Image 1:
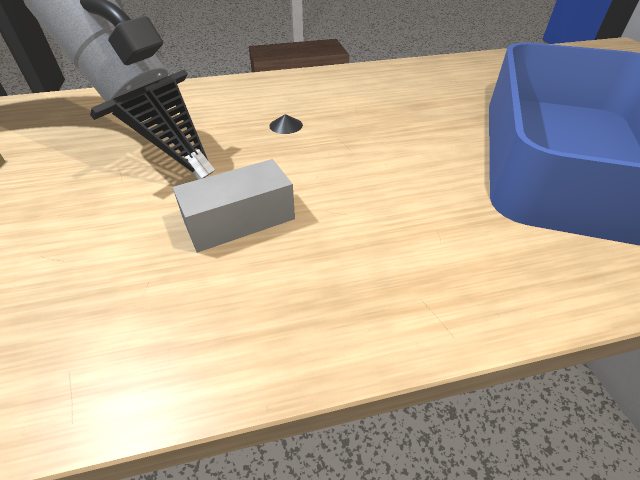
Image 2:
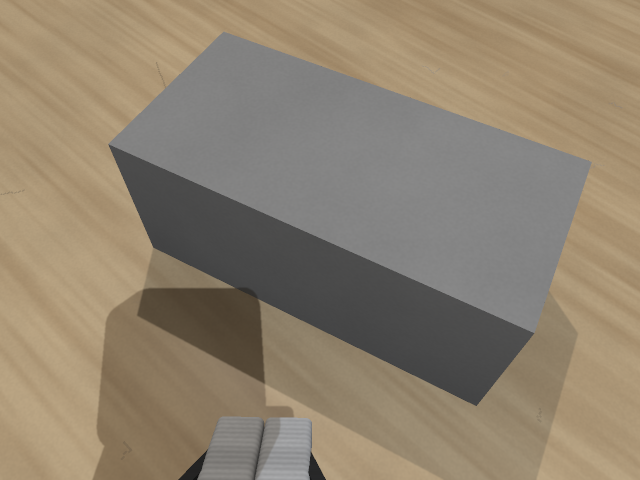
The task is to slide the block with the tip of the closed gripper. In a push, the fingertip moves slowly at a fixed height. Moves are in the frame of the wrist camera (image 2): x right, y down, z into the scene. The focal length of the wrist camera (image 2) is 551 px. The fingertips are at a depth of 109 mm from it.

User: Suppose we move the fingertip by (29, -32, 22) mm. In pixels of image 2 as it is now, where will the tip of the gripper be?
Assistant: (396, 269)

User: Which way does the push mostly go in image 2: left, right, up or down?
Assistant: up

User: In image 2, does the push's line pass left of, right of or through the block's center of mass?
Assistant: Right of it

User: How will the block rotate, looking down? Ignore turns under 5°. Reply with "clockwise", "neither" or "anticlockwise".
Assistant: anticlockwise

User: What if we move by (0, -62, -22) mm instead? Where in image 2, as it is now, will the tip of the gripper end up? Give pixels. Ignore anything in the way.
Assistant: (251, 91)
